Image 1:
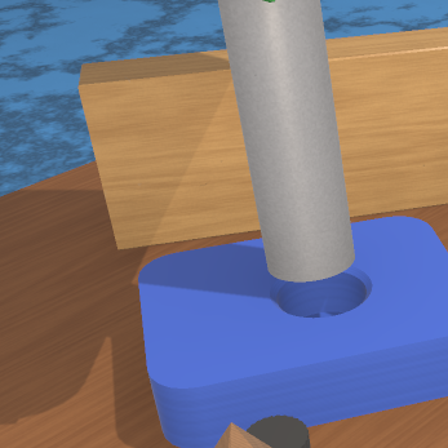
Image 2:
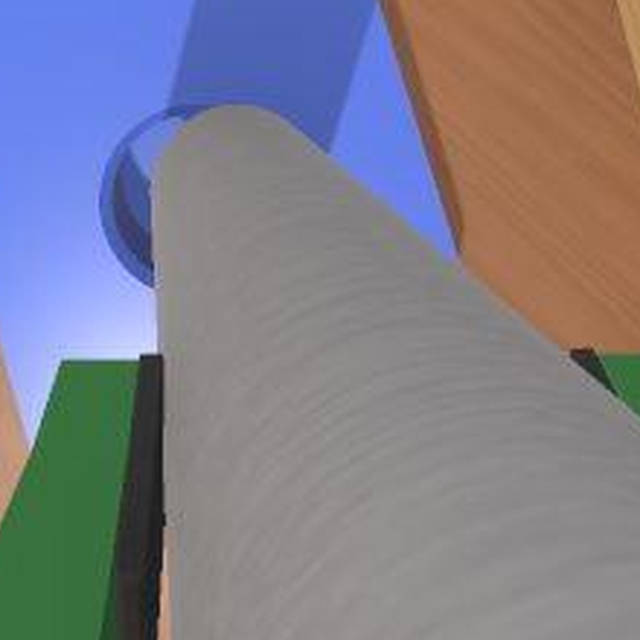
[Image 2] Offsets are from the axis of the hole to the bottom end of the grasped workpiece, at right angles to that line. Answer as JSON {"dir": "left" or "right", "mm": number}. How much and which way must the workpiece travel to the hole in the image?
{"dir": "left", "mm": 6.2}

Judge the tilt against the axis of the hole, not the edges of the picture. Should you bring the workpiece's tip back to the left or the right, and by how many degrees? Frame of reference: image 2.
The right, 5°

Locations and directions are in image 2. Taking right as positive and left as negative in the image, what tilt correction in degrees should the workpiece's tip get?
5°

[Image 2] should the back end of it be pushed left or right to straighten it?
left

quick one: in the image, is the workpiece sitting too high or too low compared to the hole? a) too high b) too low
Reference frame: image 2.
a

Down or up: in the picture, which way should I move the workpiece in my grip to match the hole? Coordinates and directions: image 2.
down

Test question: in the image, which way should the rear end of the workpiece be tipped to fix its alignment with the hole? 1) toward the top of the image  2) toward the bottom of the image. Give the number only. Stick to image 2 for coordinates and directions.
2

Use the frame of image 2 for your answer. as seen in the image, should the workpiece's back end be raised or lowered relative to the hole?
it should be lowered.
